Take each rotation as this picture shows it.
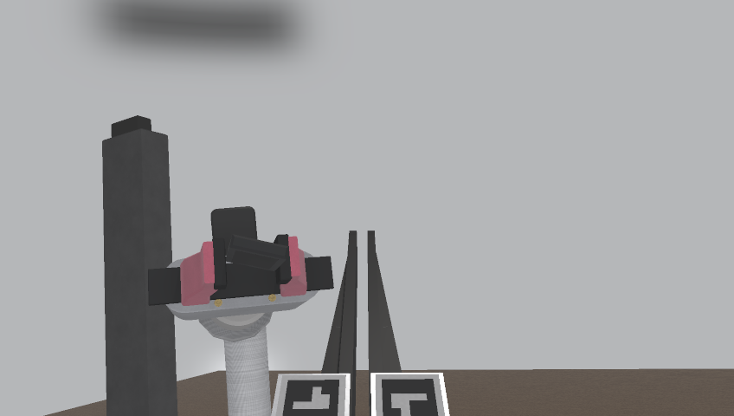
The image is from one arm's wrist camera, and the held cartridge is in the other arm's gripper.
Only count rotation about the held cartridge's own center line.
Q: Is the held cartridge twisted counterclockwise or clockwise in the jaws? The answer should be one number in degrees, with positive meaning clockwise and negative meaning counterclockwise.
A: 16
